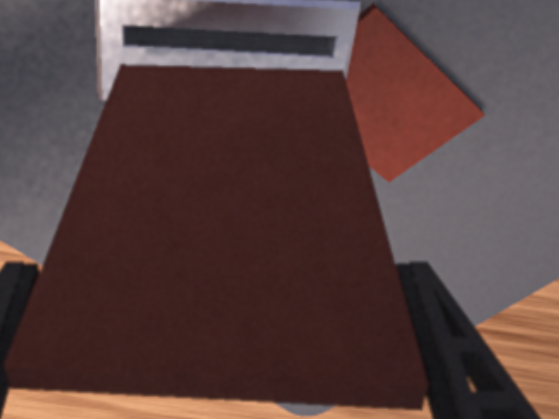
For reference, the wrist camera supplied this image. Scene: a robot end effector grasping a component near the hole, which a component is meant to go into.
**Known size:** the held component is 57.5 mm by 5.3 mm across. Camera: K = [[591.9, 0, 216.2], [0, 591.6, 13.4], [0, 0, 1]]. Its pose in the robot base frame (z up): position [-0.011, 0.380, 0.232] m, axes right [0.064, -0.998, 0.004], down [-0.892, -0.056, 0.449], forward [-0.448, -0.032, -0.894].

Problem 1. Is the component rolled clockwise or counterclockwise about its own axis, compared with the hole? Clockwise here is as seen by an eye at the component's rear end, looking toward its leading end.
counterclockwise
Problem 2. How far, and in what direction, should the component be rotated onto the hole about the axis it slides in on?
4 degrees clockwise
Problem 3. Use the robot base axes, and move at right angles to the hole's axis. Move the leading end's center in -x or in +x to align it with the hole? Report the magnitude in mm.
3 mm +x
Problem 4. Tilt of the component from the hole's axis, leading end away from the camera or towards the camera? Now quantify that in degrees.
1° away
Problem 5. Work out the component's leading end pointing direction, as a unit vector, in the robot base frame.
[-0.01, -0.06, -1.00]
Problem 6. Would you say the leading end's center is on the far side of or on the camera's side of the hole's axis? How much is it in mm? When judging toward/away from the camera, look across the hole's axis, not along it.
3 mm to the far side
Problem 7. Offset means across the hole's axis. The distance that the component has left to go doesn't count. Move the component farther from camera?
No
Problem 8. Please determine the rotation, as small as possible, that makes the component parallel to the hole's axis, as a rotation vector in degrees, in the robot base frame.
[3, -1, 0]
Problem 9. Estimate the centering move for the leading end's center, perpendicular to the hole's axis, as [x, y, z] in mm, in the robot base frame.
[3.2, 0.2, 0.0]
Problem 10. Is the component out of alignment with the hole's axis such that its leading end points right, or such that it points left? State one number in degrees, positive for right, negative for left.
3
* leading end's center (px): (230, 75)
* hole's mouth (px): (229, 41)
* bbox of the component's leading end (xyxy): [120, 63, 342, 87]
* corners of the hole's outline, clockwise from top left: (123, 25), (336, 37), (332, 57), (123, 46)
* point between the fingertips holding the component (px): (216, 269)
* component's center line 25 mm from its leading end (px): (227, 134)
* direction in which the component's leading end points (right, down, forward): [0.05, -0.44, 0.90]
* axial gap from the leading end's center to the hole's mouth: 12 mm
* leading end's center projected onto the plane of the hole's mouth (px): (229, 51)
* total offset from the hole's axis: 3 mm
